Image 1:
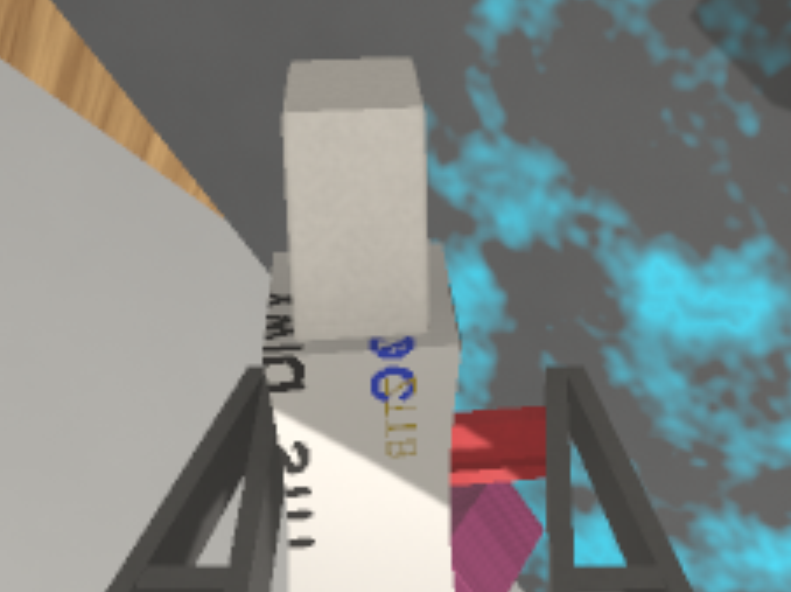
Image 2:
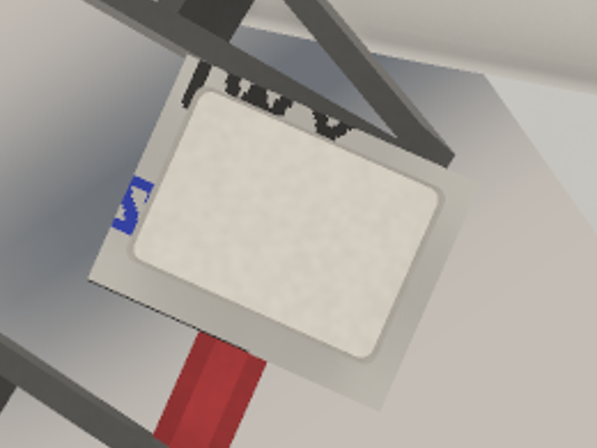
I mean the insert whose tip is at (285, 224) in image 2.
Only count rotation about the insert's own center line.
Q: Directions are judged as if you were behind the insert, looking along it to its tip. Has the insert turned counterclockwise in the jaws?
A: No
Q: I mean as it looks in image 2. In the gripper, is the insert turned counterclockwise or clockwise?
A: Counterclockwise
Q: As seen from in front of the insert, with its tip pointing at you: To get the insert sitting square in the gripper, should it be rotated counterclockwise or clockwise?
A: Clockwise
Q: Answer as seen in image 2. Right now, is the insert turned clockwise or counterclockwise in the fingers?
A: Counterclockwise
